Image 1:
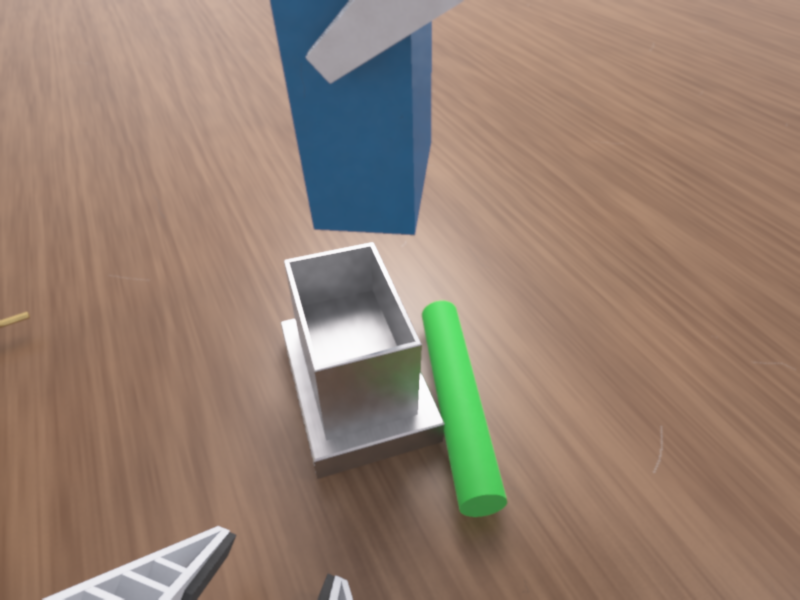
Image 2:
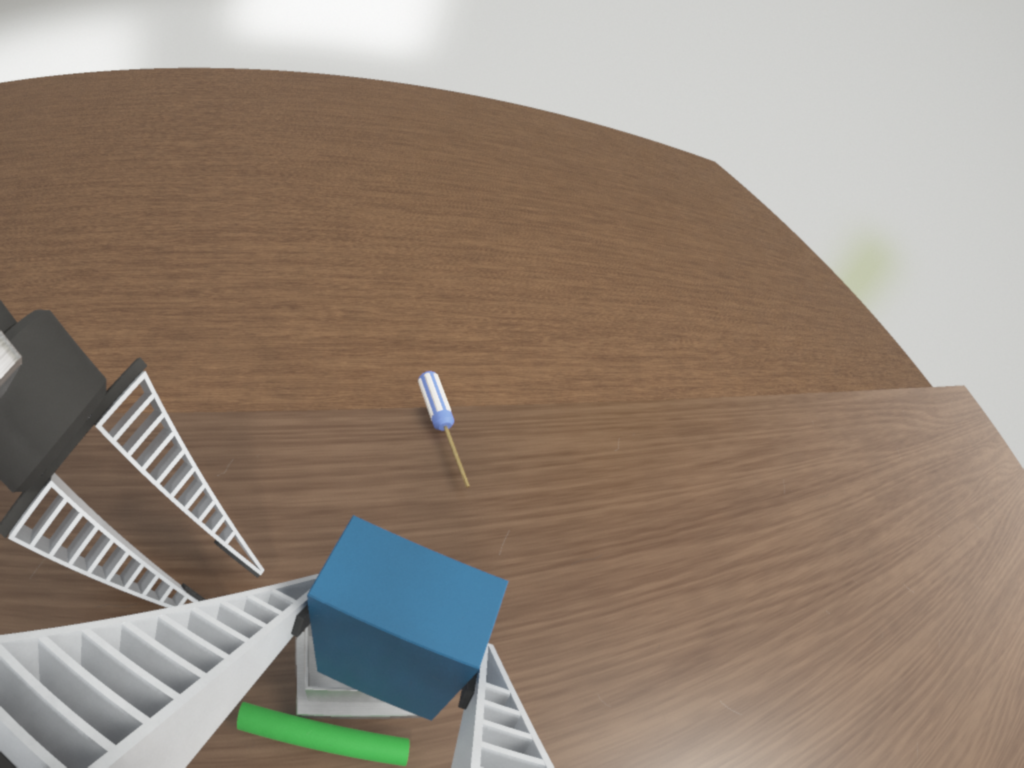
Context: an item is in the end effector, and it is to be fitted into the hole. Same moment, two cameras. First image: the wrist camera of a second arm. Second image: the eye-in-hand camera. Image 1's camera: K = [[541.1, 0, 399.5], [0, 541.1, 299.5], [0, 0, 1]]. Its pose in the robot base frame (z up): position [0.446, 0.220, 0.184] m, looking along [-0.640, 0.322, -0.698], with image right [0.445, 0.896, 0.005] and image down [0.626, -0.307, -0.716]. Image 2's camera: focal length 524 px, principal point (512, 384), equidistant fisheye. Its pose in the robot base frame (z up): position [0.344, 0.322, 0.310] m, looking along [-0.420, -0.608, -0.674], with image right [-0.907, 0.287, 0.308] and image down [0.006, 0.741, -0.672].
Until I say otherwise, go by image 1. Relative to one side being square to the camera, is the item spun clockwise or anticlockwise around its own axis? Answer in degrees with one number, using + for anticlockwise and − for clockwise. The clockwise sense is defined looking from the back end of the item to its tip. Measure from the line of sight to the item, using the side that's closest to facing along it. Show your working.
Across its tip, its midline runs from (333, 181) to (422, 185)
Square to the camera, that would run from (332, 187) to (422, 180)
So it's rolled about 12° clockwise
So: -12
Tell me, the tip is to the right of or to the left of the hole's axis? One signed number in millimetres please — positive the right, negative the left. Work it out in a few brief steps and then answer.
Tip at (377, 183), hole at (347, 298)
Gap along the axis ≈ 38.7 mm
Pushed straight in, it lands at (380, 276)
Its miss has a component of 34.0 px to the right
Scale that way ≈ 2.84 px/mm
Offset = 34.0 / 2.84 = 12.0 mm
So: 12.0
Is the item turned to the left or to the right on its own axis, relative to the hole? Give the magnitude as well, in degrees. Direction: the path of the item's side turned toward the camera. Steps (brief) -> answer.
Across its tip, its midline runs from (333, 181) to (422, 185)
Matched to the hole, that would run from (334, 193) to (420, 174)
So it's rolled about 26° to the left
So: Left, 26°
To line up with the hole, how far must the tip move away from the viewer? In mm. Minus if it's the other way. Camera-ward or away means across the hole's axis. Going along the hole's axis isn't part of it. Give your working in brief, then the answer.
Image 1: tip at (377, 183), hole at (347, 298)
Image 2: tip at (386, 667), hole at (361, 656)
Let g be the gap along the axis, d the offset away from image 1's camera, and s the offset to the right in image 1
s ≈ 12.0 mm
In image 1 it looks 34.8 mm out along the axis: 0.72 g + 0.69 d - 0.03 s = 34.8
In image 2 it looks 11.1 mm across the axis (right is positive): 1.0 d + 0.05 s = 11.1
Solving: g = 38.8 mm, d = 10.5 mm
So: -10.5
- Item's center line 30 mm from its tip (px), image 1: (370, 90)
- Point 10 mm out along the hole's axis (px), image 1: (345, 277)
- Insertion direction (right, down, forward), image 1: [0.00, 0.72, 0.70]
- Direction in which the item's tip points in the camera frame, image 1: [0.04, 0.69, 0.72]
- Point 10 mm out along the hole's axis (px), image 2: (362, 651)
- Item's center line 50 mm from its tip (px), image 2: (399, 628)
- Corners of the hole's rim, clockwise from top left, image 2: (307, 623), (411, 626), (417, 687), (308, 686)
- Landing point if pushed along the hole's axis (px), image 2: (378, 684)
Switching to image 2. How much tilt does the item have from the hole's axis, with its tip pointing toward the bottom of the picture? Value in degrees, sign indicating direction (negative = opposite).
3
